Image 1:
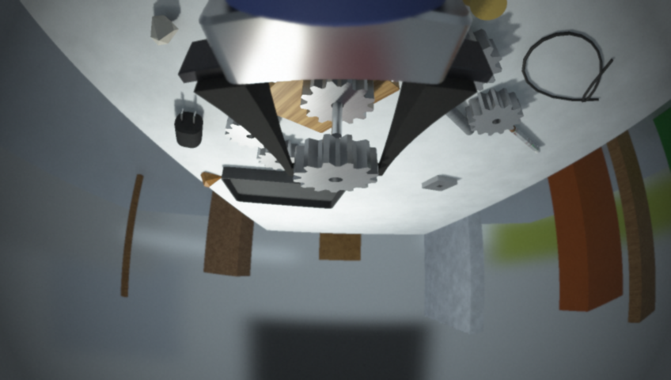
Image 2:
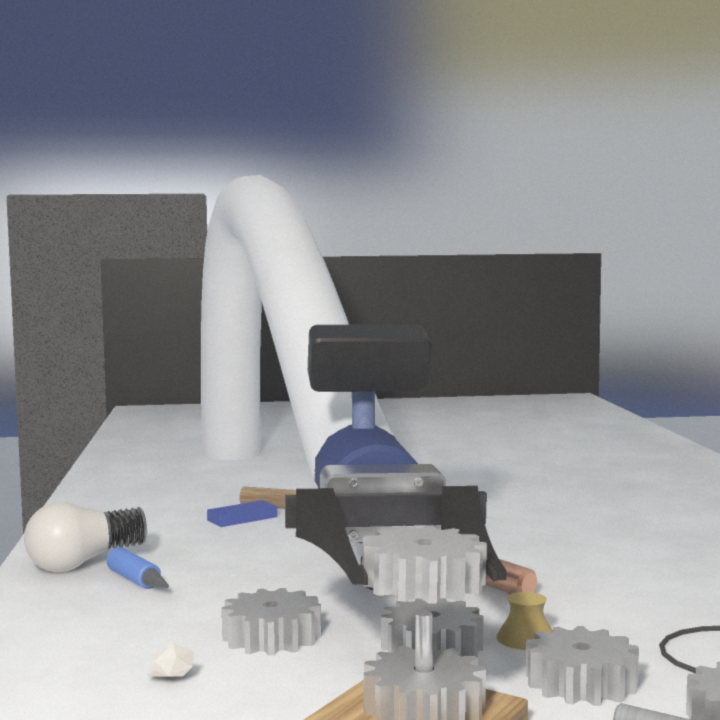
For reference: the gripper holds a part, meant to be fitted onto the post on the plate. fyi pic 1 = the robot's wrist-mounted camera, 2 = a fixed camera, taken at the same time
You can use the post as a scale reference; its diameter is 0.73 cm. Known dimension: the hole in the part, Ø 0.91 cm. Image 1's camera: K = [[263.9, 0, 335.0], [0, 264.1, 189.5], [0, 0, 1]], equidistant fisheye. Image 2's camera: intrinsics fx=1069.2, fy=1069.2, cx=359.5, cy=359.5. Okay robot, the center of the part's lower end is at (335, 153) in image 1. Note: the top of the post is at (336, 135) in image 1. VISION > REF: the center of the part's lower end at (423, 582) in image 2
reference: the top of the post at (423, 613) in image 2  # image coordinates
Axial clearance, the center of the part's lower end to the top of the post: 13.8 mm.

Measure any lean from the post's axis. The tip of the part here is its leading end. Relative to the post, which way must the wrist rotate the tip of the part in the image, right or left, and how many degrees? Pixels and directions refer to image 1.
Right, 2 degrees
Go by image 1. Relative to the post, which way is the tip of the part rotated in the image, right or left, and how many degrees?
Left, 2 degrees
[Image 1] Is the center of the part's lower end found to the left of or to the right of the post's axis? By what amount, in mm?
0.2 mm left
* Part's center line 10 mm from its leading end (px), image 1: (335, 168)
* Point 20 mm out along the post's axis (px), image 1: (335, 162)
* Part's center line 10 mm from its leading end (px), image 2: (423, 559)
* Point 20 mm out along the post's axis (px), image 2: (423, 568)
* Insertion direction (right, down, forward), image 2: [0.01, 0.99, 0.12]
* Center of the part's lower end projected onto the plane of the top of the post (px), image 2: (423, 612)
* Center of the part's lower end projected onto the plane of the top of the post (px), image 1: (336, 135)
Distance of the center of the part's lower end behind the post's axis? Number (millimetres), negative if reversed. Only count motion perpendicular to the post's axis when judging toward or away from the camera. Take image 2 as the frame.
0.3
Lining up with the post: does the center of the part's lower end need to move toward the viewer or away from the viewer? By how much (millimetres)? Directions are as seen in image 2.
0.3 mm toward
